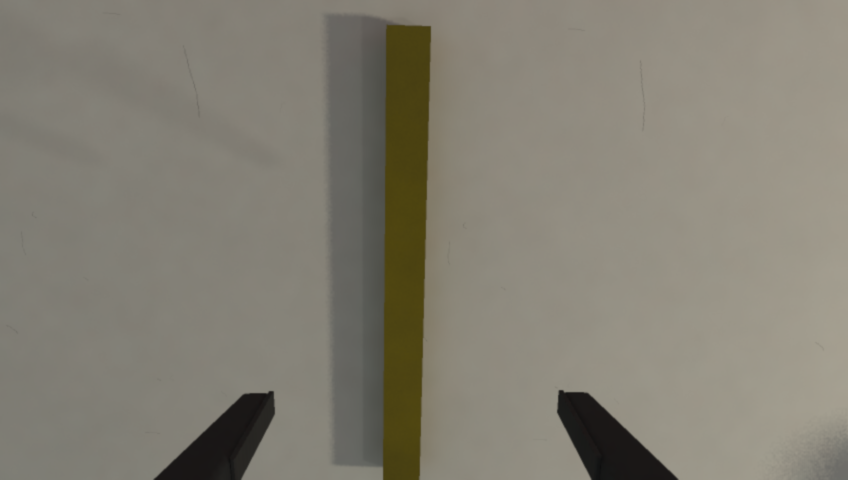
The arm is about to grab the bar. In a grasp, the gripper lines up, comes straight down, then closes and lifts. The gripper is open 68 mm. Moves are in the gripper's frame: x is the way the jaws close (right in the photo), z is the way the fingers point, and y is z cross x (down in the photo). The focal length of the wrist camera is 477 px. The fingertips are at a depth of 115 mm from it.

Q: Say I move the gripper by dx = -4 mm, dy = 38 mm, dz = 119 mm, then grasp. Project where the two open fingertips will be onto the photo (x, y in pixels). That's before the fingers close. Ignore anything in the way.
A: [340, 342] and [476, 342]

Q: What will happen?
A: It's held firmly, and lifts cleanly.

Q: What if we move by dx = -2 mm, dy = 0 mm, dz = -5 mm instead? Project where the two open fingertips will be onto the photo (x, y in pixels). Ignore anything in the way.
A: [260, 413] and [555, 412]
